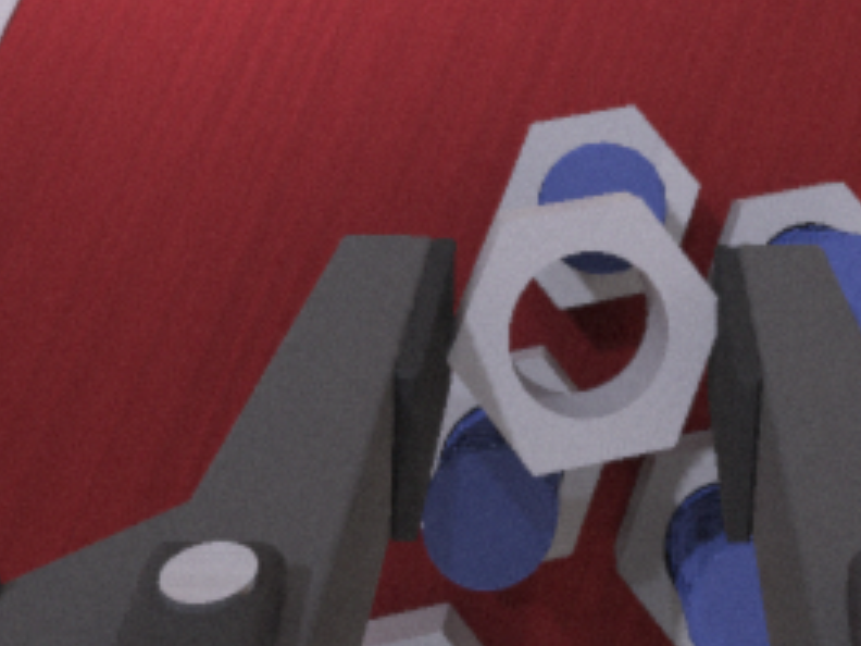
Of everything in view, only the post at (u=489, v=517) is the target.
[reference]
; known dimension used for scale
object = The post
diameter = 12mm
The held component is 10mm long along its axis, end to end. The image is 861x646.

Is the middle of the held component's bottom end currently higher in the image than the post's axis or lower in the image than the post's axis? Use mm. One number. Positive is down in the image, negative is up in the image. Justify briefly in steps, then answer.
Leading end at [575, 315], post at [489, 517]
Gap along the axis ≈ 3.8 mm
Pushed straight on, it lands at [574, 311]
Its miss has a component of 205.3 px up in the image
Scale that way ≈ 12.26 px/mm
Offset = 205.3 / 12.26 = 16.7 mm
Answer: -16.7
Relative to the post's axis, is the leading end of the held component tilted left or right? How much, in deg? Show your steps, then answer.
Leading end at [575, 315]
10 mm back along its center line: [588, 333]
If it were straight, that would be at [576, 326]
The difference has a component of 13.1 px right
At about 12.74 px/mm, that's 13.1 / 12.74 = 1.0 mm
Its back end leans asin(1.0 / 10) = 6° that way, so its leading end points left
Answer: 6° left
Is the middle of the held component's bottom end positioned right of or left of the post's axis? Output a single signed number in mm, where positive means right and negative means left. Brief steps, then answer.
Leading end at [575, 315], post at [489, 517]
Gap along the axis ≈ 3.8 mm
Pushed straight on, it lands at [574, 311]
Its miss has a component of 79.4 px right
Scale that way ≈ 11.62 px/mm
Offset = 79.4 / 11.62 = 6.8 mm
Answer: 6.8
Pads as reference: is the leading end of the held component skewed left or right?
left
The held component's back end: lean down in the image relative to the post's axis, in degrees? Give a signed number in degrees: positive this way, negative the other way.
3
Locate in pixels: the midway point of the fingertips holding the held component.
[583, 312]
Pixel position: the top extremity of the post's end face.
[492, 445]
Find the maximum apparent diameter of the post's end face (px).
147
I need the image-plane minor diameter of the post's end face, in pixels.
134
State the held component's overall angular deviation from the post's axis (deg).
7
